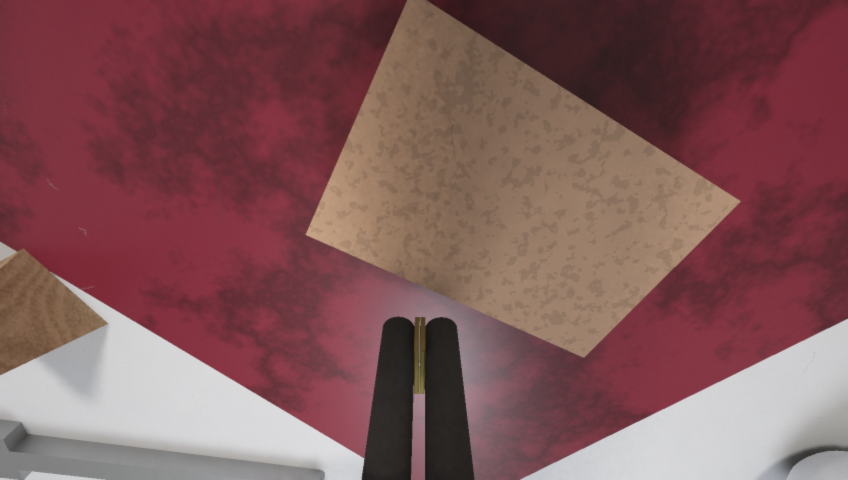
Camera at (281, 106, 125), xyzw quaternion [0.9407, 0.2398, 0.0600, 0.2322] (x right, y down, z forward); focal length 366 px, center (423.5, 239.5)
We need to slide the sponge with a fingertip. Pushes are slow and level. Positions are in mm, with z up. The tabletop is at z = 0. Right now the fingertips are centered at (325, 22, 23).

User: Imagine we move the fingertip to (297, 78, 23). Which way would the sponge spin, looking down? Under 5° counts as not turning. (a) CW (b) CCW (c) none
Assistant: a
